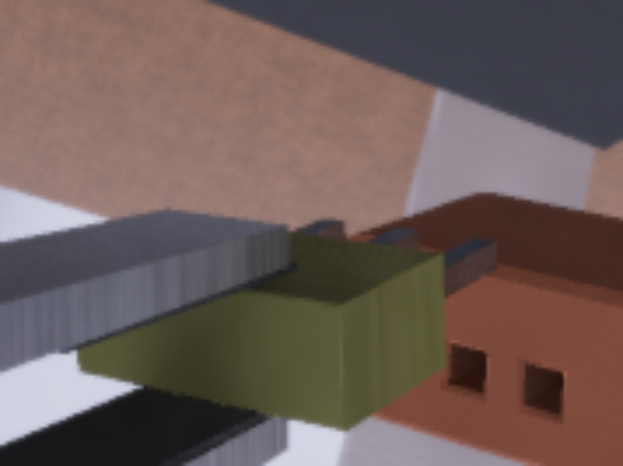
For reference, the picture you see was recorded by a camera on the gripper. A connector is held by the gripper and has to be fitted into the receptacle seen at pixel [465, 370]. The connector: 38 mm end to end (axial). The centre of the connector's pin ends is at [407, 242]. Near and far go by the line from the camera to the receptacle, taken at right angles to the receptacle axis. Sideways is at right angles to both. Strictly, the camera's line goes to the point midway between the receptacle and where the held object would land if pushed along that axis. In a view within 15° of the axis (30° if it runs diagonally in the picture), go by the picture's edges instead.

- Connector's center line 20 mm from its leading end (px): [311, 288]
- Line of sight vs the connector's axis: 38°

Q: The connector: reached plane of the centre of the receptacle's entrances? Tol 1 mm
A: No
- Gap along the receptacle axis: 10 mm
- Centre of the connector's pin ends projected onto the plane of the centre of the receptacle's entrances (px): [449, 226]

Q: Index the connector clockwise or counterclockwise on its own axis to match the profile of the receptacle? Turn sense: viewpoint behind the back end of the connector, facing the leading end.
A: Clockwise

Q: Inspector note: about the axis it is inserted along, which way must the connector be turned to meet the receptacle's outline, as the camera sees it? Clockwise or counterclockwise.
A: clockwise

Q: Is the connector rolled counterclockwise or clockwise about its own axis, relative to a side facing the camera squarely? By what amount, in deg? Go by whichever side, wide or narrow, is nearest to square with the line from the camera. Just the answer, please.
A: 27° clockwise

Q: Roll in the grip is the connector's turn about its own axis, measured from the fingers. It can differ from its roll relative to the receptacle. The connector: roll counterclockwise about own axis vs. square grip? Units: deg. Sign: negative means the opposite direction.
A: 0

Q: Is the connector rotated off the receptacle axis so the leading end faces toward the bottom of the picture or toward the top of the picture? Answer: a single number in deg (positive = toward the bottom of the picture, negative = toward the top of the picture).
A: -3

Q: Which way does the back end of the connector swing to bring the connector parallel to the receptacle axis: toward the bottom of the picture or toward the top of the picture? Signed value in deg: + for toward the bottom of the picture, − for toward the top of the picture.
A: -3

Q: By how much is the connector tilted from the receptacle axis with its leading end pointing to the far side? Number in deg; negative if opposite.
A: -2

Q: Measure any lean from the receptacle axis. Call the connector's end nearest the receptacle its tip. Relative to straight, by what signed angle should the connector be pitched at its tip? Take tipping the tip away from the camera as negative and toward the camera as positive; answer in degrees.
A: -2°
